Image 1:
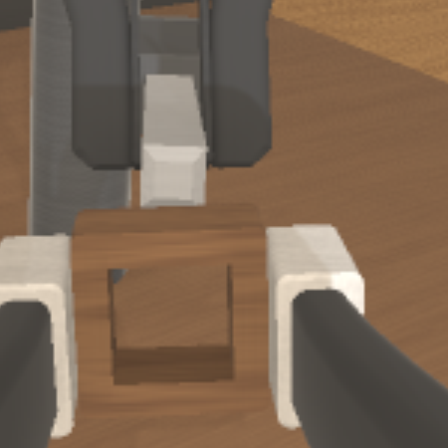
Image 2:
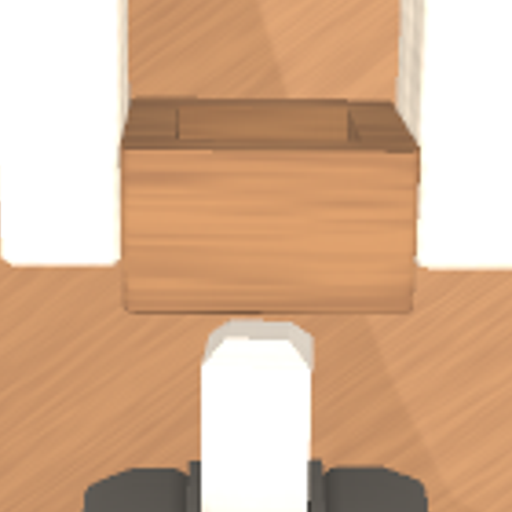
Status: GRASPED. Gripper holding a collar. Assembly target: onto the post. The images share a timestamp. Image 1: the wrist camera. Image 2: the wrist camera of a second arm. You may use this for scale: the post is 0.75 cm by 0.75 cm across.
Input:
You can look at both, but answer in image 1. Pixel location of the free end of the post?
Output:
[173, 180]

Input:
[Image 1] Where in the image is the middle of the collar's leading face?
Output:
[170, 293]

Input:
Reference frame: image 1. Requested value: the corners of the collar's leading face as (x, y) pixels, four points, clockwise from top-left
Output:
[75, 209], [258, 202], [261, 373], [85, 379]

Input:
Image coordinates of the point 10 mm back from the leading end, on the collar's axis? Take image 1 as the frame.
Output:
[171, 320]

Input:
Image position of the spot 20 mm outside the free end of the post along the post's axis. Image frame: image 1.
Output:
[176, 224]

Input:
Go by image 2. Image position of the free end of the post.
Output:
[258, 329]

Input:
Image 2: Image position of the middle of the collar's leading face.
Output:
[264, 275]

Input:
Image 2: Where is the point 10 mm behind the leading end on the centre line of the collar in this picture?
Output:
[266, 147]

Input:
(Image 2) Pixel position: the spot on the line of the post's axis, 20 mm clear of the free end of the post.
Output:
[262, 37]

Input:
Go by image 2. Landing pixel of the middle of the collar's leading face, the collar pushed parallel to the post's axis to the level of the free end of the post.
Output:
[264, 277]

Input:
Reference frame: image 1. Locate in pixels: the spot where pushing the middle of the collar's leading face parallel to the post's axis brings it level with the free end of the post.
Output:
[170, 292]

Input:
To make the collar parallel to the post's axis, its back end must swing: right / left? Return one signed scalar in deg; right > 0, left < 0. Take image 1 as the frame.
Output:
0

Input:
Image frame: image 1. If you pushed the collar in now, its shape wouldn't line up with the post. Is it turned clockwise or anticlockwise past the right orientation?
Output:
It's turned anticlockwise past it.

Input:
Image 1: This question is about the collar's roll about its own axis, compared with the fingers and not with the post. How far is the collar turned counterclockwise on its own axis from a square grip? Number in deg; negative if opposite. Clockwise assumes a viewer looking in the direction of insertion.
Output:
0

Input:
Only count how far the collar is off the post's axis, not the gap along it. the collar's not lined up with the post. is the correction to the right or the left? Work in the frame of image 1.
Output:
to the right

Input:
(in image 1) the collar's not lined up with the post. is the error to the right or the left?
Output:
to the left

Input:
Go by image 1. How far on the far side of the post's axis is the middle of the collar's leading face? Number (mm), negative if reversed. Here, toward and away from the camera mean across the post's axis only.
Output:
+13

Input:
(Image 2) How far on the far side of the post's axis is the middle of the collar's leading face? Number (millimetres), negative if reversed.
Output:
+13

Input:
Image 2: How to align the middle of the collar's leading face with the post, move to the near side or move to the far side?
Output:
near side
